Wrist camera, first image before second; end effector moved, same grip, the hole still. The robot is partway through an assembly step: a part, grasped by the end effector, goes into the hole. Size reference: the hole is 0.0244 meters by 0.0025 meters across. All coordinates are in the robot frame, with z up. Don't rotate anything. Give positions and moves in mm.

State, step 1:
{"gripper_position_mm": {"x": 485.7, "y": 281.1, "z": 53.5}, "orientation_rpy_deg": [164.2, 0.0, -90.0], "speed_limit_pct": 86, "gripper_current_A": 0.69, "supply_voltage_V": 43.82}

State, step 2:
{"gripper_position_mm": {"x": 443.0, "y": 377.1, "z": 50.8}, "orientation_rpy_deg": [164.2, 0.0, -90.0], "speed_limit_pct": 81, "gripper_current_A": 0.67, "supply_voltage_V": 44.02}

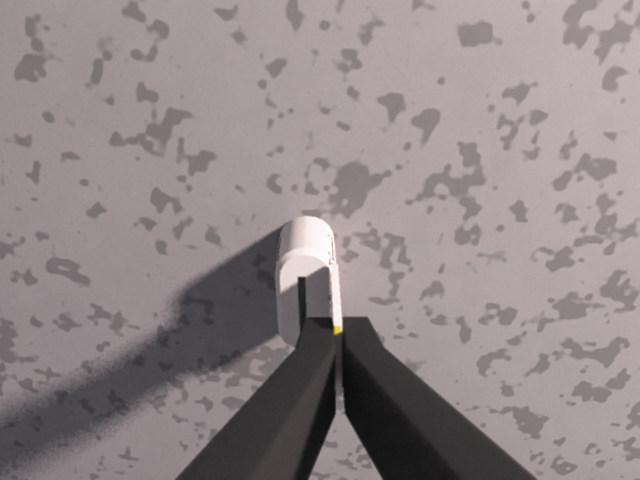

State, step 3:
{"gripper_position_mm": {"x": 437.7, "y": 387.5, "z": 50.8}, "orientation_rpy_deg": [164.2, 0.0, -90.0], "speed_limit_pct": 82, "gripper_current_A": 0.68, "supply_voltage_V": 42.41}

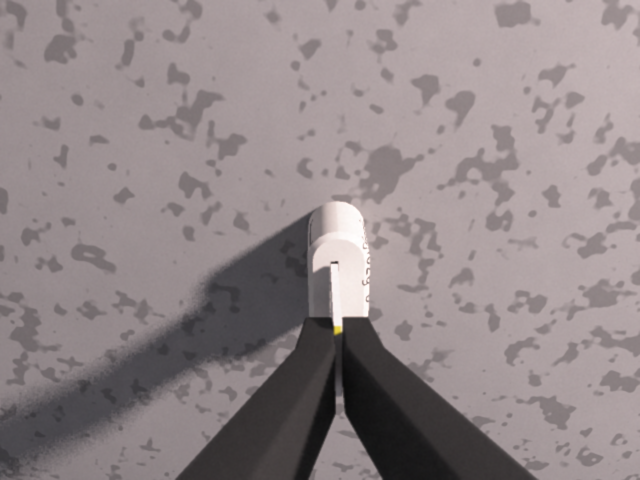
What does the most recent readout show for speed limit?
82%
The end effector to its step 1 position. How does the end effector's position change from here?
{"x": 48.0, "y": -106.4, "z": 2.7}
